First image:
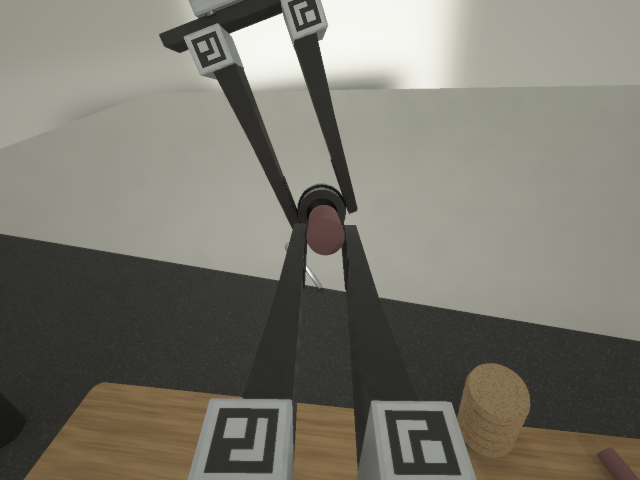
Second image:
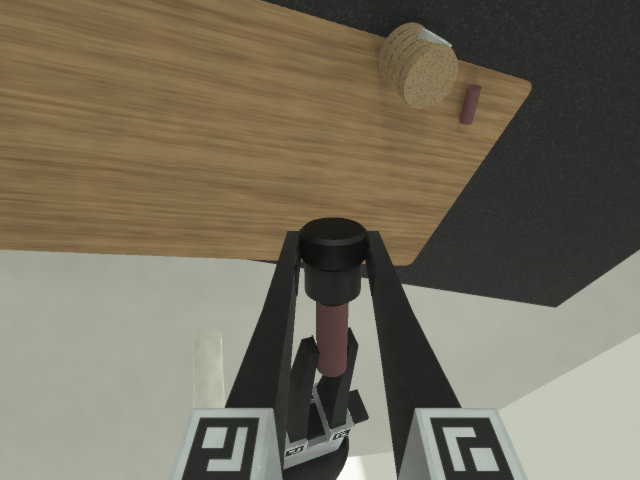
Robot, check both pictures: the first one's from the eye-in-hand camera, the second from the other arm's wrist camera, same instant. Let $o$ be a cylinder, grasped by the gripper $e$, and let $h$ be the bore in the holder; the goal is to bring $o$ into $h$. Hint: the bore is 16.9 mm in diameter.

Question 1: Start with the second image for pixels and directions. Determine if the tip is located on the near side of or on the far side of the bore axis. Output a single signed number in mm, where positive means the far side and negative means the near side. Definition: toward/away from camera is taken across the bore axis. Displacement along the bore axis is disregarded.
2.3
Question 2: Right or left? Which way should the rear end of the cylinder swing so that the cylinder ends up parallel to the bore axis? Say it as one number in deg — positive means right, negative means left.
0
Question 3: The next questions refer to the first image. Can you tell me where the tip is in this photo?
(323, 219)
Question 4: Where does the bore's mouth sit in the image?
(322, 213)
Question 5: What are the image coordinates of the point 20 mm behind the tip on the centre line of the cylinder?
(324, 226)
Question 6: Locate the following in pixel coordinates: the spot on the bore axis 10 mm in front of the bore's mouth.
(322, 216)
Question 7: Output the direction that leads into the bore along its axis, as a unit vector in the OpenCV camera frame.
[-0.02, -0.23, 0.97]
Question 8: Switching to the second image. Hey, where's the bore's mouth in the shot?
(332, 289)
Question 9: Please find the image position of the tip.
(332, 296)
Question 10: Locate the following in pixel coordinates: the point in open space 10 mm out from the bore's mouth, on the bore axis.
(332, 307)
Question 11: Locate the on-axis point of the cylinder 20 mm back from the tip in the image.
(331, 331)
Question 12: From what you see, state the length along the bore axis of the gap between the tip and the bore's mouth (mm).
5.6
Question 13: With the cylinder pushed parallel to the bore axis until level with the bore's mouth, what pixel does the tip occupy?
(332, 286)
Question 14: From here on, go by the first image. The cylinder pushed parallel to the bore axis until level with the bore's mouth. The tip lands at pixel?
(323, 217)
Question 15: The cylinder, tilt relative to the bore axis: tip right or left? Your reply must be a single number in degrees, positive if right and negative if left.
0
